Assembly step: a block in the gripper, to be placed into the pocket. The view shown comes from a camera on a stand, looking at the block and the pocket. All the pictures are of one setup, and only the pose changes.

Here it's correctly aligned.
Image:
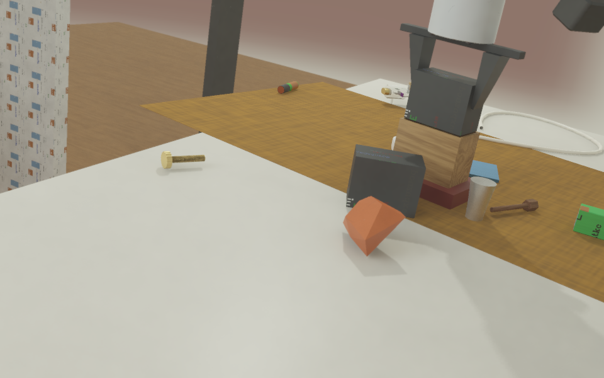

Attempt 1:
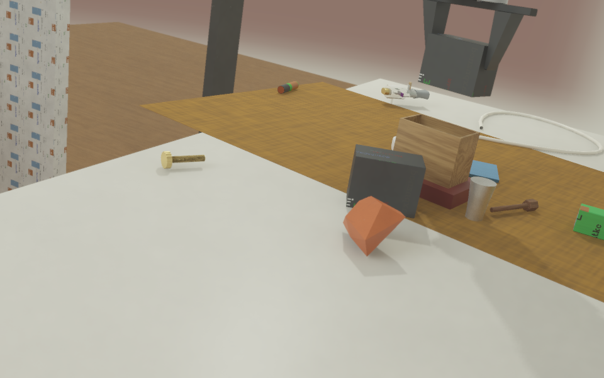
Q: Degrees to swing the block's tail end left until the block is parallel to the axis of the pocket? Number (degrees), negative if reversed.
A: 0
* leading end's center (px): (453, 89)
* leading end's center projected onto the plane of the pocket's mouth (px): (445, 122)

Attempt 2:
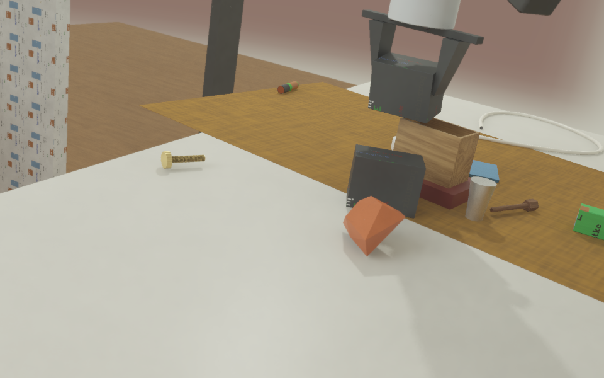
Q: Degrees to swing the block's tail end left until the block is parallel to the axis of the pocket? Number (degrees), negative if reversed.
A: -4
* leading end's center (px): (404, 110)
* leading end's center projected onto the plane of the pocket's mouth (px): (402, 118)

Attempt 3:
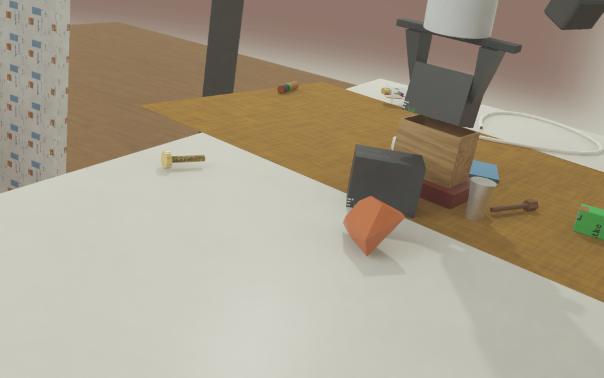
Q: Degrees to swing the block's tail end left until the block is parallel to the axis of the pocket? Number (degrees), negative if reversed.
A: 4
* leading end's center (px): (437, 118)
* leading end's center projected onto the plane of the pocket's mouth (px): (436, 124)

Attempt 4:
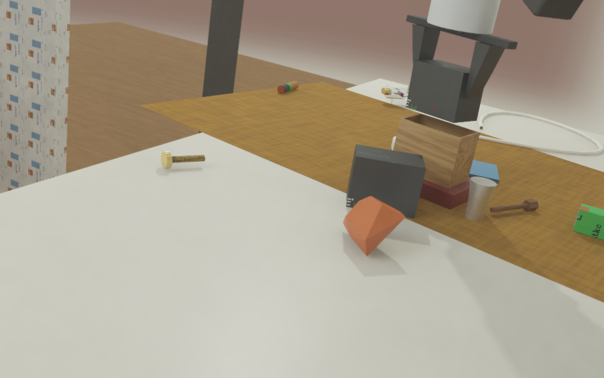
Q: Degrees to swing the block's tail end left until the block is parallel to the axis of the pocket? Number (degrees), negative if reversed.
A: -2
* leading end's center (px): (440, 113)
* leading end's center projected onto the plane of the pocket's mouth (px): (439, 121)

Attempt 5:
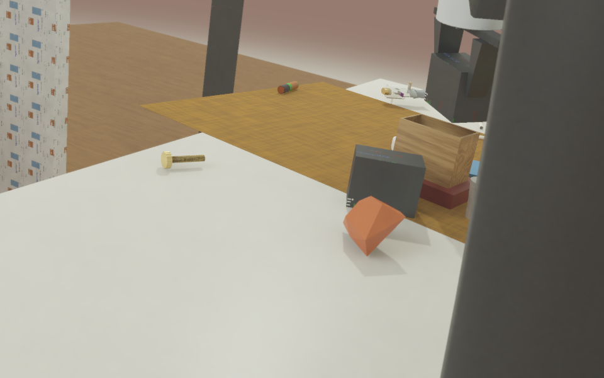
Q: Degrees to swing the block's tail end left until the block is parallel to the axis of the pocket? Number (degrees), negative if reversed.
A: -3
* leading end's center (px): (454, 110)
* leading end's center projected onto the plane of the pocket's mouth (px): (450, 128)

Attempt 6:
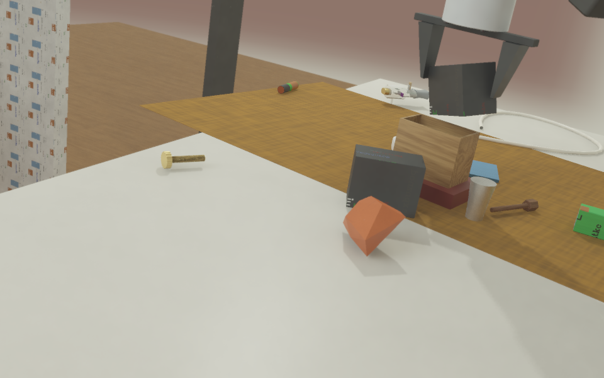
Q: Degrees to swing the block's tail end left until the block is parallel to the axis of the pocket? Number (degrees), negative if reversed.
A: -15
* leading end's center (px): (462, 113)
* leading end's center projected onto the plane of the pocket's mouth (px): (458, 126)

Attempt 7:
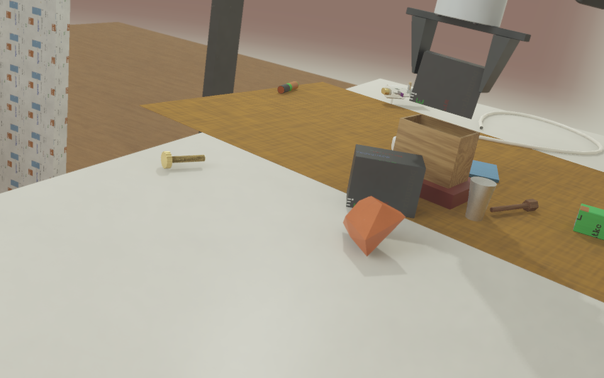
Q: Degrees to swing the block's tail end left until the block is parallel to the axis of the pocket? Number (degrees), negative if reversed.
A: 5
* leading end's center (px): (441, 107)
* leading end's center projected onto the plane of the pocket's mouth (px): (437, 123)
